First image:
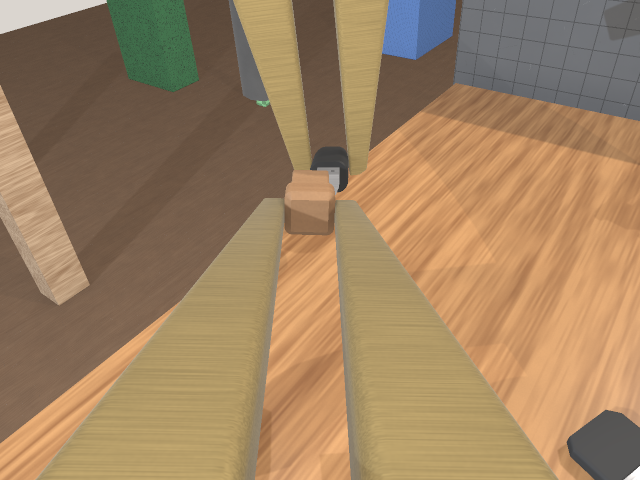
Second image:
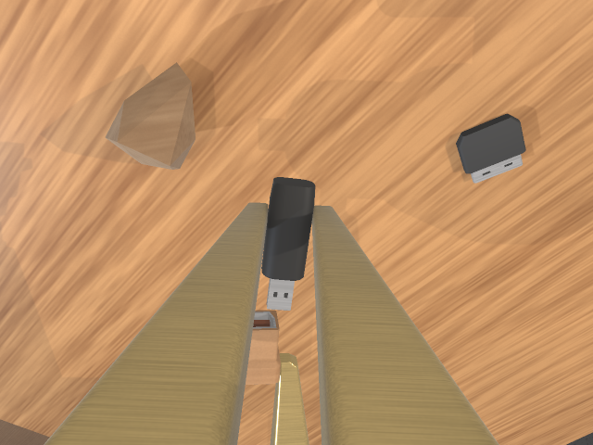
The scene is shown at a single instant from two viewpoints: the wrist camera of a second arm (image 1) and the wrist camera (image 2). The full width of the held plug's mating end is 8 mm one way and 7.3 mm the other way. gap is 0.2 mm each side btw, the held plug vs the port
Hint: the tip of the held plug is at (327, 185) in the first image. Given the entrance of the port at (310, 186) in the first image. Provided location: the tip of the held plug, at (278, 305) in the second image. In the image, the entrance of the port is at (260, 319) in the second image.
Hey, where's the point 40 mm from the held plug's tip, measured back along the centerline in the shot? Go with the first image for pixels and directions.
(331, 161)

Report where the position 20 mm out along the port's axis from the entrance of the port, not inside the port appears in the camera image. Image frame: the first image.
(310, 165)

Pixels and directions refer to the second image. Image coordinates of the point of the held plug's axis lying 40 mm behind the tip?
(293, 192)

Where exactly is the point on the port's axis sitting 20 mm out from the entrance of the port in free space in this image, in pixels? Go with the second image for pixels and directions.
(263, 269)

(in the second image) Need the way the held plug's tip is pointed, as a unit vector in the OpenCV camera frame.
[-0.13, 0.95, 0.29]

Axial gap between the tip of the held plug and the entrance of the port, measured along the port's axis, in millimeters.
4.9 mm

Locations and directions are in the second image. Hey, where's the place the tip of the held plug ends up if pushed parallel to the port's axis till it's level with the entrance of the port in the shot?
(277, 317)

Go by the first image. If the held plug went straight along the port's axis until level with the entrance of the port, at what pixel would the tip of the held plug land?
(327, 190)

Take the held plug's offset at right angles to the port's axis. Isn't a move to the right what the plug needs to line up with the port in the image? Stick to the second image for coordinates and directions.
No

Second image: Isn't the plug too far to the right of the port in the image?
Yes

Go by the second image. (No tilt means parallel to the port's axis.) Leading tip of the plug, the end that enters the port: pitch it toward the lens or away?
Away

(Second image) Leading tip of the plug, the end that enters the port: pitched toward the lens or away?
Toward the lens

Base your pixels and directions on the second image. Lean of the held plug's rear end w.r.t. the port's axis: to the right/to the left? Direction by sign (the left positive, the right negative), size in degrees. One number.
-3

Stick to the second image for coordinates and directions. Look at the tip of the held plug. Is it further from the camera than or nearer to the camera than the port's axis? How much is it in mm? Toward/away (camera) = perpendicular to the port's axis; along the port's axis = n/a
Further, 2.2 mm

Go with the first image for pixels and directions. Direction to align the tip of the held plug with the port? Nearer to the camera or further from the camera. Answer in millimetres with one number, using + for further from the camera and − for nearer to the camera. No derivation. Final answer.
-1.8

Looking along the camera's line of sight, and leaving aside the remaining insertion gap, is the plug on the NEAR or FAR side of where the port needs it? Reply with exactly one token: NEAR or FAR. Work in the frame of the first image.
FAR
